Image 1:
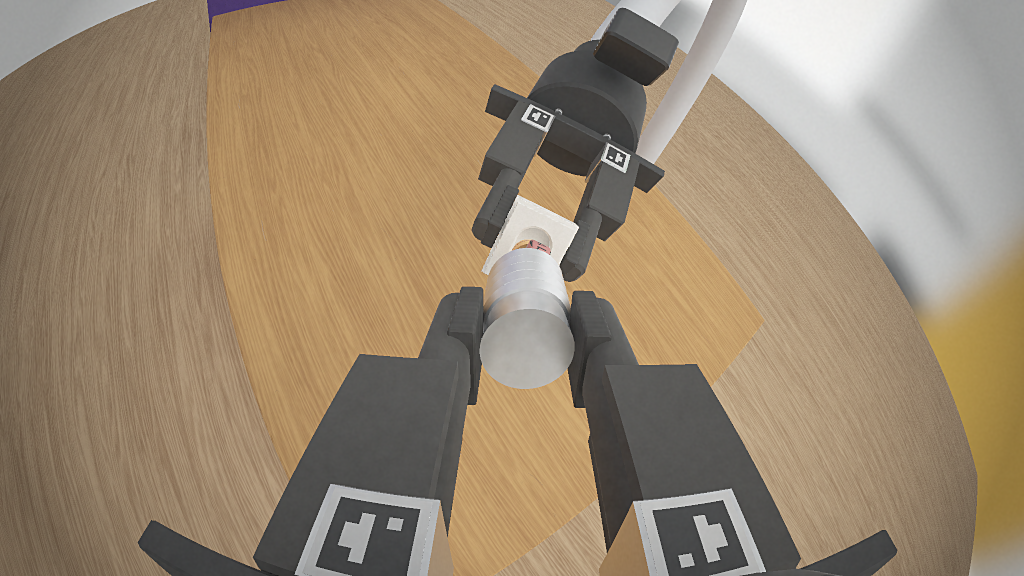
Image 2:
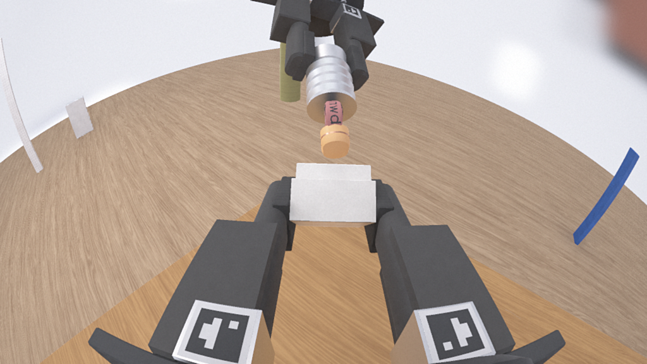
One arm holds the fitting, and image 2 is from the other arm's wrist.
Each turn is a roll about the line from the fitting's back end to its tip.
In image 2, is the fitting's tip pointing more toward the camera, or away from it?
Toward

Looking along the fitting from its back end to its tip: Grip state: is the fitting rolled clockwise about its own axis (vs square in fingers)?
Yes

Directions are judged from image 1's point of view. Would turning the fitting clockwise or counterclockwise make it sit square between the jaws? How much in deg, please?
25° counterclockwise
